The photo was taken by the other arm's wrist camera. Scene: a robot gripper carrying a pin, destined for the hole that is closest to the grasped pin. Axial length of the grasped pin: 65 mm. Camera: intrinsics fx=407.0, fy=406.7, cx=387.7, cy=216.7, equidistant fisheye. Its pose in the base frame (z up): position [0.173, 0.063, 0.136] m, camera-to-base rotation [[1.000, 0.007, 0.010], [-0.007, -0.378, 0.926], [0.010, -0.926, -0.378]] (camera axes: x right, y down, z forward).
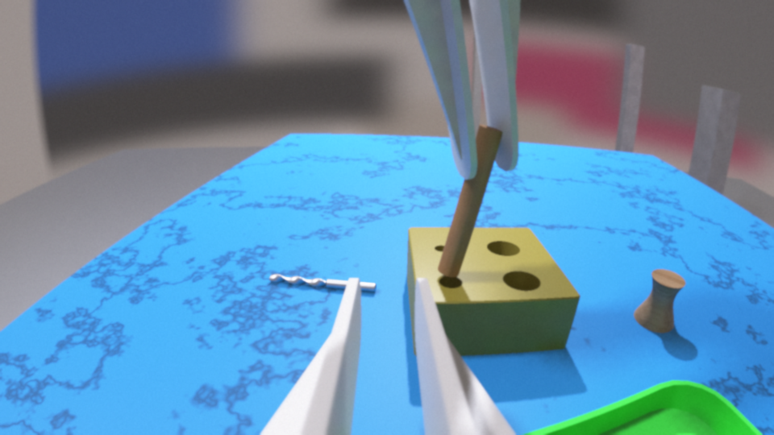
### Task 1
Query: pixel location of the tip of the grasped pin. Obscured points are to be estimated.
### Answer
(448, 271)
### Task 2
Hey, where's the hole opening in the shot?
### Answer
(450, 282)
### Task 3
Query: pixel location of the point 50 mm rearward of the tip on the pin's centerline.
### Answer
(481, 162)
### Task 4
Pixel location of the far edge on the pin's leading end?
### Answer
(448, 266)
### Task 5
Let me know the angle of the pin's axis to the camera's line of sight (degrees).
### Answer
64°
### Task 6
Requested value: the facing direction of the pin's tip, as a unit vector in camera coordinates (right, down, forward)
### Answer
[-0.21, 0.91, 0.36]
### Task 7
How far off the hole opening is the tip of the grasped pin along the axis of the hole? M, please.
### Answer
0.0028 m
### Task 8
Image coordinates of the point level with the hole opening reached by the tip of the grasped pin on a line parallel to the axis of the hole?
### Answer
(447, 276)
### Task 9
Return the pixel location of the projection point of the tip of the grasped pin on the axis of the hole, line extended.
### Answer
(451, 276)
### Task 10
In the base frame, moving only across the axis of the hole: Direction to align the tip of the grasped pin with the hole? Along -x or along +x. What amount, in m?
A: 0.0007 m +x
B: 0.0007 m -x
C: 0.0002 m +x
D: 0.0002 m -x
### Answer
A
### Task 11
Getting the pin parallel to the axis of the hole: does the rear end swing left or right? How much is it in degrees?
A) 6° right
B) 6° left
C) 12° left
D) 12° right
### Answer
C
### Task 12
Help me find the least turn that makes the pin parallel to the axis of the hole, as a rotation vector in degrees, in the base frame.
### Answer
[0, -12, 0]
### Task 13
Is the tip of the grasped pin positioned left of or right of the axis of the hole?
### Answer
left
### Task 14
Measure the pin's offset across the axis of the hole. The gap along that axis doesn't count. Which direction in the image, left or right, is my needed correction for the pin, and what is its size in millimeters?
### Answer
Right, 1.5 mm
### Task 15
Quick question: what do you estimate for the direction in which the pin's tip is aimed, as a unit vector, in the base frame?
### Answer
[-0.20, -0.01, -0.98]
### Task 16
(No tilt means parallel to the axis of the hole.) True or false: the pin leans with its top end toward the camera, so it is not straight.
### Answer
False
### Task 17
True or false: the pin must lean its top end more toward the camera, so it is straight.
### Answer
True
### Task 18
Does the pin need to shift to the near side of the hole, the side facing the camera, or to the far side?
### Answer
near
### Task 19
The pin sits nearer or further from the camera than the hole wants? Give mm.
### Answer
Further, 4.3 mm.
